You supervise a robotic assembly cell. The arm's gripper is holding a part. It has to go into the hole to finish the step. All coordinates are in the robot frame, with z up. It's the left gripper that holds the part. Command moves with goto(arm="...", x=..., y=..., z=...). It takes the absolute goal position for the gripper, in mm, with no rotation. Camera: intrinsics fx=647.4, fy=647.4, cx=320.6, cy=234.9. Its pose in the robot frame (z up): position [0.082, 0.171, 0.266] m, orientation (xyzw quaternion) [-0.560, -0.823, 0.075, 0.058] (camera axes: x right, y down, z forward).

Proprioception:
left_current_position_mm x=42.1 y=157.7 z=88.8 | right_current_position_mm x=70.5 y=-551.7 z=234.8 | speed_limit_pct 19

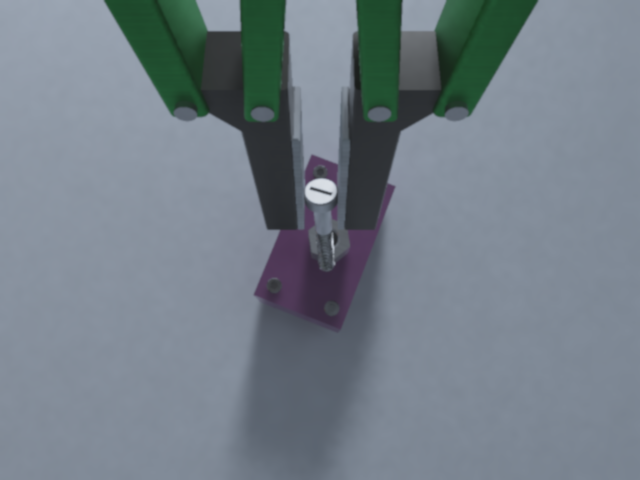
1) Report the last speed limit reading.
19%

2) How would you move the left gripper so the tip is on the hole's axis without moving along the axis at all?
goto(arm="left", x=32.9, y=155.1, z=88.8)
